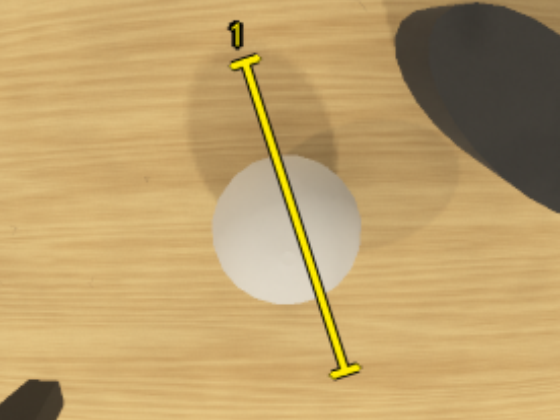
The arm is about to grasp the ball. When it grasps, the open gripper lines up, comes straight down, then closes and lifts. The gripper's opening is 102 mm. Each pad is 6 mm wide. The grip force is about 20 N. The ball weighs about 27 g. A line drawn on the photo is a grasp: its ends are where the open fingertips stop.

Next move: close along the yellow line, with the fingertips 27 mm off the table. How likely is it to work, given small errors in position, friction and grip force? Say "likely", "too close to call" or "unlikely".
likely
